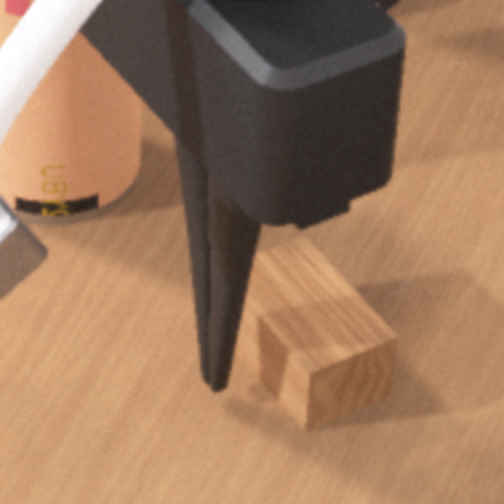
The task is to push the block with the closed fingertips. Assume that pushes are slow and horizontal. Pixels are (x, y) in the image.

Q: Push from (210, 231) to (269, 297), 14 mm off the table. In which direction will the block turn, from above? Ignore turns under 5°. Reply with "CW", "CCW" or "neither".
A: neither
